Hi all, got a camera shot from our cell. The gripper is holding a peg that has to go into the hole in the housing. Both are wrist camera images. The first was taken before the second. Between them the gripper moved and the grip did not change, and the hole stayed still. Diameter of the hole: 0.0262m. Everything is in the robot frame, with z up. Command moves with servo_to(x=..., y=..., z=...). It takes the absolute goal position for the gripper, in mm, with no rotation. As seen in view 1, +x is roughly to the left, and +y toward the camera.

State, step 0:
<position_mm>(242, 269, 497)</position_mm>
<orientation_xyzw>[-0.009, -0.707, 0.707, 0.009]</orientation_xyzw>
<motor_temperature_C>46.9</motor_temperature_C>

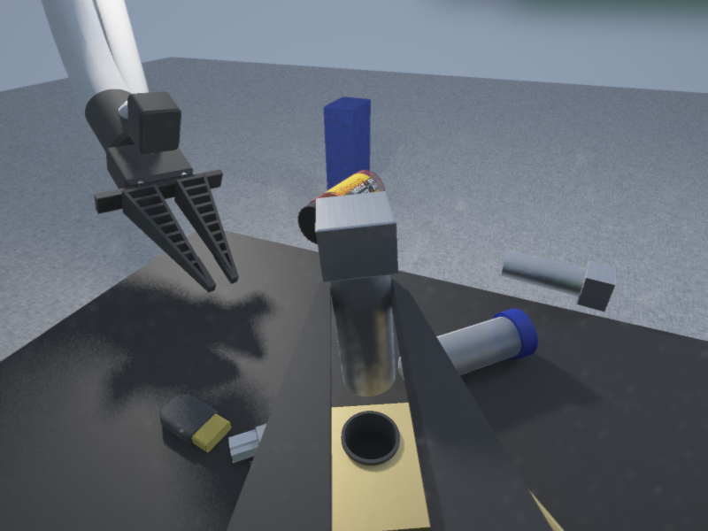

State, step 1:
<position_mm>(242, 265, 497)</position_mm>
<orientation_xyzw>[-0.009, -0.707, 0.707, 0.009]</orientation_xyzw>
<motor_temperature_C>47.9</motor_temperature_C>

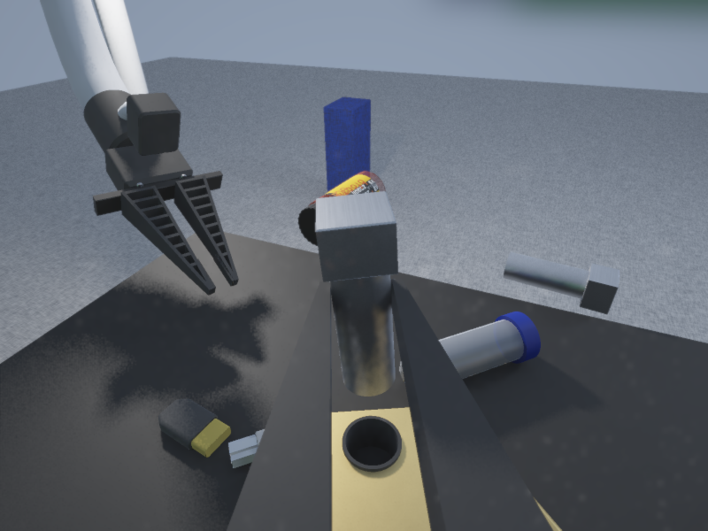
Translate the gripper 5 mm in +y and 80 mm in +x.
servo_to(x=322, y=270, z=497)
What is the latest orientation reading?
[-0.009, -0.707, 0.707, 0.009]
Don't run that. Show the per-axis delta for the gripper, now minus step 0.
(0, -4, 0)
